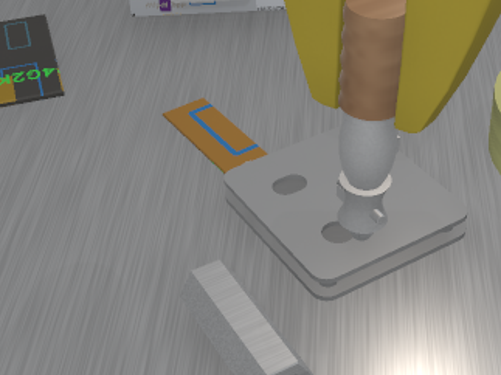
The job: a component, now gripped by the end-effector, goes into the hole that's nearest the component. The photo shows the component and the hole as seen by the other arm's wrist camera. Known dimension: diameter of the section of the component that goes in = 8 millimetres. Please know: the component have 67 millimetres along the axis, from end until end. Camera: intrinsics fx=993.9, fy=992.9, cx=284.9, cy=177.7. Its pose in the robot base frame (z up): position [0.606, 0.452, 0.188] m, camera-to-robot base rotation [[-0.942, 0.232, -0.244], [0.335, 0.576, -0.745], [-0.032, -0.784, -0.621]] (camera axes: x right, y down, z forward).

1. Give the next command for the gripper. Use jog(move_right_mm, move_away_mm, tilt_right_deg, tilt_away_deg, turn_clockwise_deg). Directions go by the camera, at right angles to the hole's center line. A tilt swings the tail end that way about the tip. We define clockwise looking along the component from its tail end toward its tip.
jog(-5.9, 3.5, -2, 1, 0)

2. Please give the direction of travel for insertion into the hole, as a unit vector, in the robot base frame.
[0.00, 0.00, -1.00]

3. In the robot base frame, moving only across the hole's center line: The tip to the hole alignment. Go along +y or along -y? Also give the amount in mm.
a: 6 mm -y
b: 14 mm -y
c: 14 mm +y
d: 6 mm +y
a

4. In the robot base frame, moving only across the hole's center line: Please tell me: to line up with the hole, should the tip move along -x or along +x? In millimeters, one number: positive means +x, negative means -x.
+4

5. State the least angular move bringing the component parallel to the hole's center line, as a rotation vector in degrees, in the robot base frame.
[2, 2, 0]

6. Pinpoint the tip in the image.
(361,234)

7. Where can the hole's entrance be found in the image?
(338,232)

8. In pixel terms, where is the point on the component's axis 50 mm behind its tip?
(373,70)

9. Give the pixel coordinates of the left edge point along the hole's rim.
(321,231)

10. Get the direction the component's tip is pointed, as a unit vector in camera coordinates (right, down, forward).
[-0.01, 0.77, 0.64]

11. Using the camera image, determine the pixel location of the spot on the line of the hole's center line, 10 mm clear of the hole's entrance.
(338,202)

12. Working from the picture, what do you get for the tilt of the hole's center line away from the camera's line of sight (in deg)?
48 deg

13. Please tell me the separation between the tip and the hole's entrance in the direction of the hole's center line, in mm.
2 mm

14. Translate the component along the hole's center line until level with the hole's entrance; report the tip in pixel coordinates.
(360,241)
